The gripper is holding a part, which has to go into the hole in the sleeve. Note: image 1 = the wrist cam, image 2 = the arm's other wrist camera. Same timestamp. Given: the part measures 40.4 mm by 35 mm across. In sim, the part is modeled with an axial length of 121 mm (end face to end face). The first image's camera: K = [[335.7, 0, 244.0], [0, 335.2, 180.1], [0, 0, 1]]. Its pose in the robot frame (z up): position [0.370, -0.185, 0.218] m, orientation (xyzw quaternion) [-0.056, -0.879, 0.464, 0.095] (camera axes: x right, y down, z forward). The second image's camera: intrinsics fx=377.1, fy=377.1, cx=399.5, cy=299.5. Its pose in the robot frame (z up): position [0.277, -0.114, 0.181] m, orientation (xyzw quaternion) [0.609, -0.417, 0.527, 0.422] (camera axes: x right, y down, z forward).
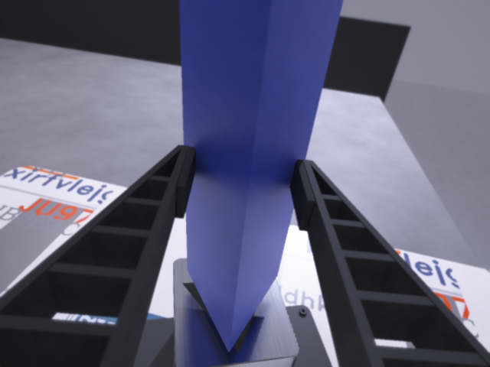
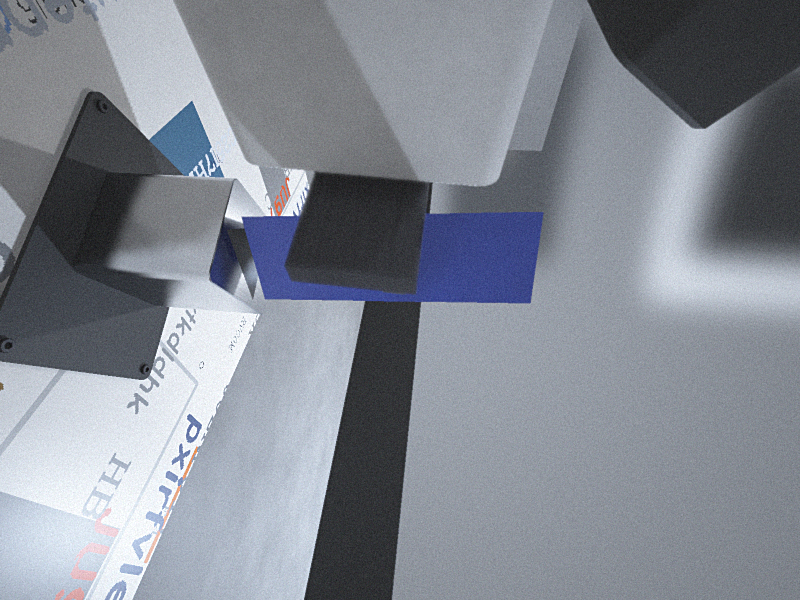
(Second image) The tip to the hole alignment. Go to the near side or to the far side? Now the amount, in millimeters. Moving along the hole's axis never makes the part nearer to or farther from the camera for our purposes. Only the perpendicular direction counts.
far side, 2.8 mm

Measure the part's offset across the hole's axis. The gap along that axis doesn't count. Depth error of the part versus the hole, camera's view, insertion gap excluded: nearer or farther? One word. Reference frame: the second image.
nearer

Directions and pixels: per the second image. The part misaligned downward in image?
No

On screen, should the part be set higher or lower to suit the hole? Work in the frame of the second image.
lower

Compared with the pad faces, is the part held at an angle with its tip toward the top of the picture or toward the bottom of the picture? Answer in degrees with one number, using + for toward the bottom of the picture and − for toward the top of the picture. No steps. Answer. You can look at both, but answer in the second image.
3

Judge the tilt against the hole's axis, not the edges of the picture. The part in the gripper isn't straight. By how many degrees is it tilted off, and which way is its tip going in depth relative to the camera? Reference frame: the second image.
3°, tip away from the camera

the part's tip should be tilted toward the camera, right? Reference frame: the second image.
yes

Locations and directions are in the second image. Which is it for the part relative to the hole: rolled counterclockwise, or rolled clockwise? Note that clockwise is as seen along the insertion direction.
clockwise

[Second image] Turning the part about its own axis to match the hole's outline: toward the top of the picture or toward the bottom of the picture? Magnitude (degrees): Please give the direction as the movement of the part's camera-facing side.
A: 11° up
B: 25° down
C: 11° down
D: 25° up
C
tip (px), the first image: [231, 295]
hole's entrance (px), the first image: [230, 301]
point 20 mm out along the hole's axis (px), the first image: [234, 270]
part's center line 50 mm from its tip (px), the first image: [241, 207]
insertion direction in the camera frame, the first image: [-0.11, 0.83, 0.55]
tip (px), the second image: [264, 249]
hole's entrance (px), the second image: [251, 252]
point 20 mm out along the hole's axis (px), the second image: [291, 255]
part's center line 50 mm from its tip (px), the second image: [368, 249]
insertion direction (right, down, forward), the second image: [-0.99, -0.07, 0.09]
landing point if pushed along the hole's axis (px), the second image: [248, 248]
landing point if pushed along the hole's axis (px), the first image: [229, 307]

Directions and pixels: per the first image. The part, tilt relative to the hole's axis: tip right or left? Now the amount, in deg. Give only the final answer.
right, 1°

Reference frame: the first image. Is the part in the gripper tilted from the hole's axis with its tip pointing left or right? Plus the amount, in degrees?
right, 1°
